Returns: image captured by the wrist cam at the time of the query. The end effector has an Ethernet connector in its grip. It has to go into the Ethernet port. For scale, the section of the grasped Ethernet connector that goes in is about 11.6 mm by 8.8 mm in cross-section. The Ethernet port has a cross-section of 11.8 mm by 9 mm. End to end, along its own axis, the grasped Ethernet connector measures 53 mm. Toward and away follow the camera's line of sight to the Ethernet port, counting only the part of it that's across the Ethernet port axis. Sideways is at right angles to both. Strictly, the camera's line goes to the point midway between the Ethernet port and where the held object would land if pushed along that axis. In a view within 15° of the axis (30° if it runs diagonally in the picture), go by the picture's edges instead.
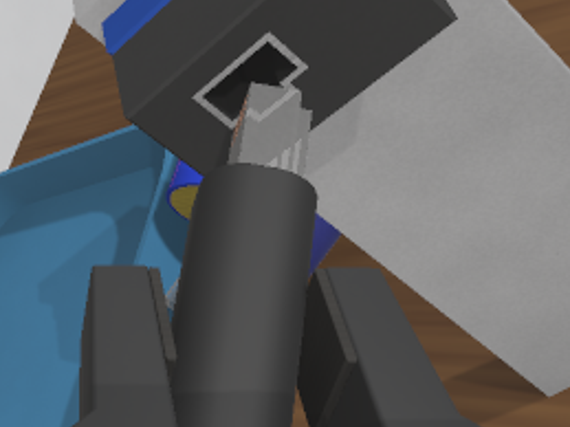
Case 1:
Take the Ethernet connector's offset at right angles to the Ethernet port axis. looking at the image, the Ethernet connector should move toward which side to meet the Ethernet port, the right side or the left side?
the left side

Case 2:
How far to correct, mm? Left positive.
0.7 mm

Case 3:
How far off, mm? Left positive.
-0.7 mm

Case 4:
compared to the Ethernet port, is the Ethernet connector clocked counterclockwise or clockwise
counterclockwise

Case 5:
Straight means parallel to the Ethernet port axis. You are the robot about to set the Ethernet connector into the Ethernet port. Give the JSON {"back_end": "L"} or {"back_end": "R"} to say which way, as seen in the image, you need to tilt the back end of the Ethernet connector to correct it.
{"back_end": "R"}

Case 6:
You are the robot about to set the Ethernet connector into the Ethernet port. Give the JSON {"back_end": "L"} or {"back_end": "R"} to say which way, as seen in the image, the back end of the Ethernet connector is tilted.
{"back_end": "L"}

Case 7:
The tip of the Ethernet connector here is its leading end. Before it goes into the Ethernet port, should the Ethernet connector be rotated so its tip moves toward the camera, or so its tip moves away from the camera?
It should be rotated so its tip moves away from the camera.
